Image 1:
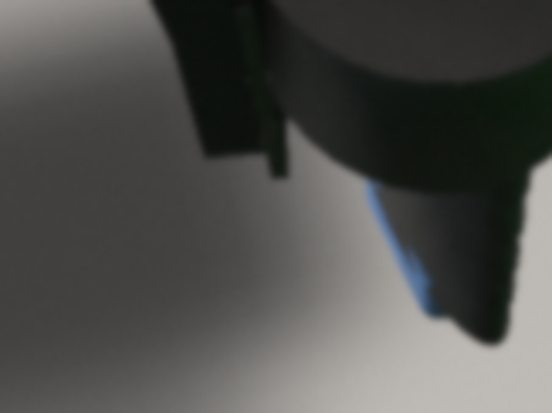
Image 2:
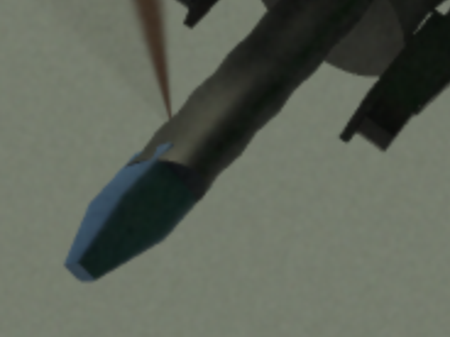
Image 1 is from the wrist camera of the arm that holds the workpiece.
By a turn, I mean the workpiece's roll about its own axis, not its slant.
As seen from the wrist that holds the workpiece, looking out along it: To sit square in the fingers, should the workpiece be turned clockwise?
Yes
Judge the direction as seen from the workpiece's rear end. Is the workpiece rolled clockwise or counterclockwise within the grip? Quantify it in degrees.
Counterclockwise, 21°
